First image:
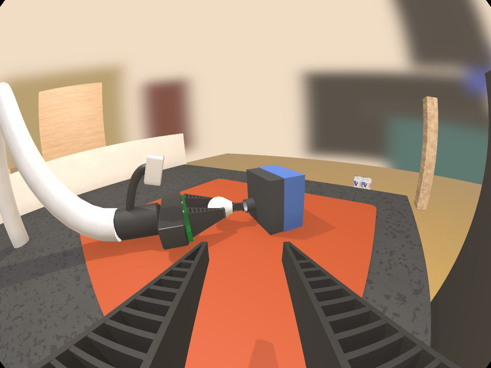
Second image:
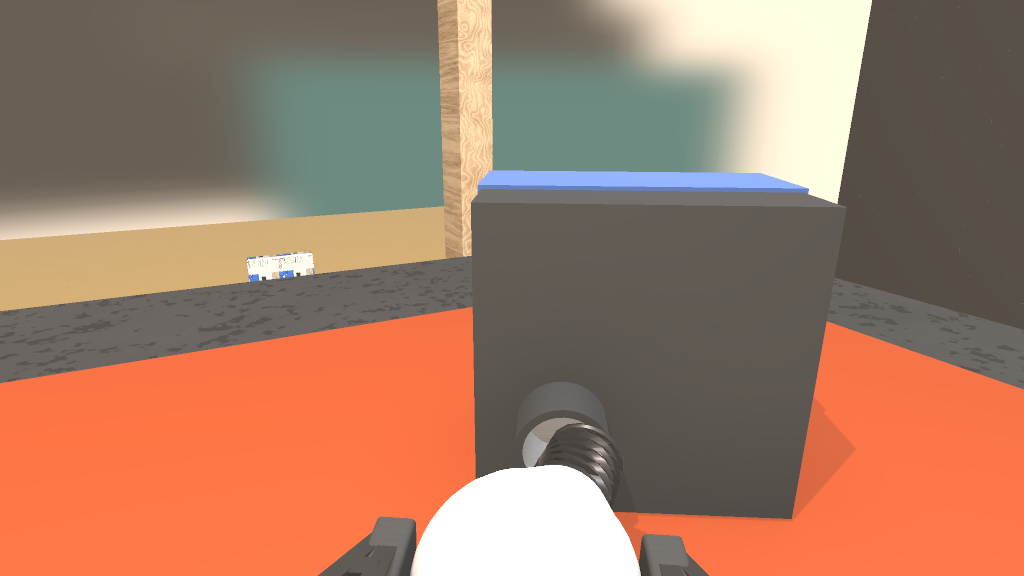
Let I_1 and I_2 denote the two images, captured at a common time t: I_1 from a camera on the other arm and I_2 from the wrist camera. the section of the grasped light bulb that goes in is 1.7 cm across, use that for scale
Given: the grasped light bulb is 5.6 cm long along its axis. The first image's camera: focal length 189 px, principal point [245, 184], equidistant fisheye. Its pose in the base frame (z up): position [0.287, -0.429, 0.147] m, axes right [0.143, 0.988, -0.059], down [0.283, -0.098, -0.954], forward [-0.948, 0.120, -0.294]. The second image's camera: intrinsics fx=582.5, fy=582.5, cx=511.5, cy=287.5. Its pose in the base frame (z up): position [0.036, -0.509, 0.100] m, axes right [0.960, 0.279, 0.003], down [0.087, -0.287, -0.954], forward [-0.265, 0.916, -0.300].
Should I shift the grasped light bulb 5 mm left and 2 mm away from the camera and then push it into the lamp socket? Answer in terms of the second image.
Not yet. Swing the grasped light bulb's tail end 18 degrees right and 2 degrees away from the camera, pivoting on its leading end. Then make that move, and slide it straight in.
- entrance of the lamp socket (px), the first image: [245, 206]
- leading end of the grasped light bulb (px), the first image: [243, 206]
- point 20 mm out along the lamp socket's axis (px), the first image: [233, 208]
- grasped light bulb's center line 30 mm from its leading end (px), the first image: [224, 207]
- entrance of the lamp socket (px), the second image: [562, 453]
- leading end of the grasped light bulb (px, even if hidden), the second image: [586, 456]
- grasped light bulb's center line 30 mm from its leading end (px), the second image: [541, 552]
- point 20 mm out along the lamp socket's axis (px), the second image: [565, 513]
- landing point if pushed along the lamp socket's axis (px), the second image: [584, 445]
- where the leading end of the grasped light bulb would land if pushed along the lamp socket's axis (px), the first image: [246, 205]

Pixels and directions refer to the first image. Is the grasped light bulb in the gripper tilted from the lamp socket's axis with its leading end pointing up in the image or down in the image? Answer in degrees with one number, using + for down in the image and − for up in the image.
8
